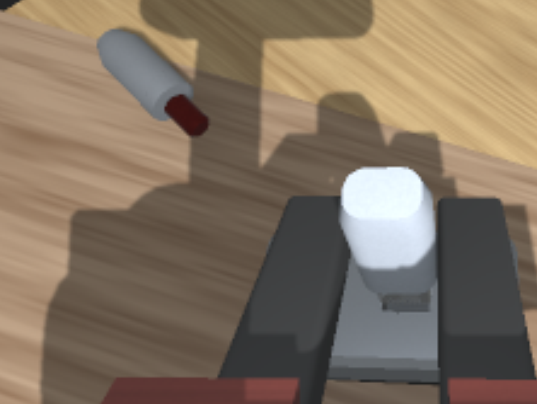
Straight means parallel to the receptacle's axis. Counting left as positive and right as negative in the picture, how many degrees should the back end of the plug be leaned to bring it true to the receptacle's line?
-2°
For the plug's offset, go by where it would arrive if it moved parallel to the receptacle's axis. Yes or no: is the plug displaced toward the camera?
Yes
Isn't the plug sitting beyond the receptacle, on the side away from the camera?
No
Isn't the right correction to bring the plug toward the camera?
No
